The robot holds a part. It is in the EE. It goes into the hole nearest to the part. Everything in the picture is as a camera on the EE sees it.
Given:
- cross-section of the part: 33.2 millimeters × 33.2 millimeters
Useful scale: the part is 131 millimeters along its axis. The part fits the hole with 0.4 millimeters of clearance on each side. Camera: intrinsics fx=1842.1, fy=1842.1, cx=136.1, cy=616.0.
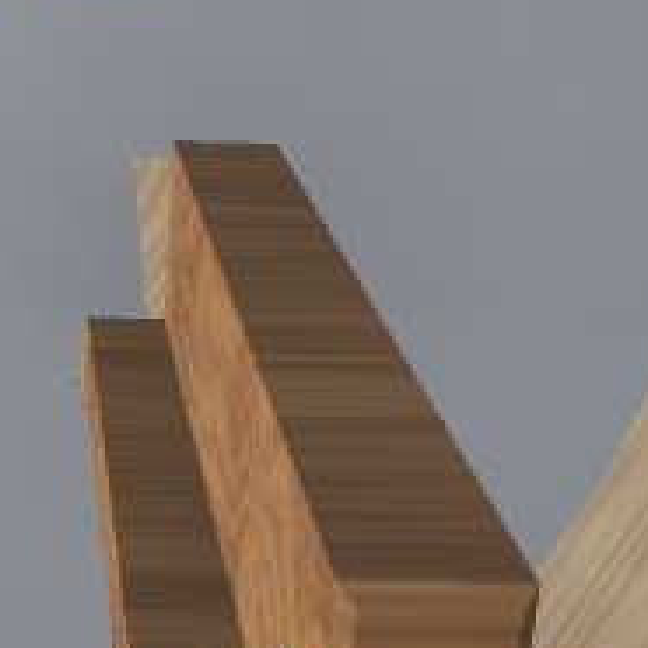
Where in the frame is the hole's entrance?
(194, 280)

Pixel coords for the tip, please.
(216, 268)

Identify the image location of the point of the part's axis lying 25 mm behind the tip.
(237, 327)

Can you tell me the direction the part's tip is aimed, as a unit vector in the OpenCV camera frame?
[-0.06, -0.45, 0.89]

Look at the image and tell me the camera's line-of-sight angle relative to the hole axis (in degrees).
17

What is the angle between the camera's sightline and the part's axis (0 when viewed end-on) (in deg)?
17

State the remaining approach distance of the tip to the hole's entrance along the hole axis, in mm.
10 mm

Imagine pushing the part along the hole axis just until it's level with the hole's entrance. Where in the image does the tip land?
(210, 247)

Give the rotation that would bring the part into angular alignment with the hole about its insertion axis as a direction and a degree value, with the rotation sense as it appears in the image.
anticlockwise 7 deg

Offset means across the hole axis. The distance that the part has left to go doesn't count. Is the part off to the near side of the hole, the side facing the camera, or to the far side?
near

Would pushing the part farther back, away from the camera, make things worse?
No

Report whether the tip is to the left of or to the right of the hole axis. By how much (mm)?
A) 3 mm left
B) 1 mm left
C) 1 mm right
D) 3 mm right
D

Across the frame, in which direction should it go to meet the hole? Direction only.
left

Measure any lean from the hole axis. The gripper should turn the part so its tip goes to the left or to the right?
So the tip goes to the right.

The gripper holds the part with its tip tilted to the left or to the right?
The tip is tilted to the left.
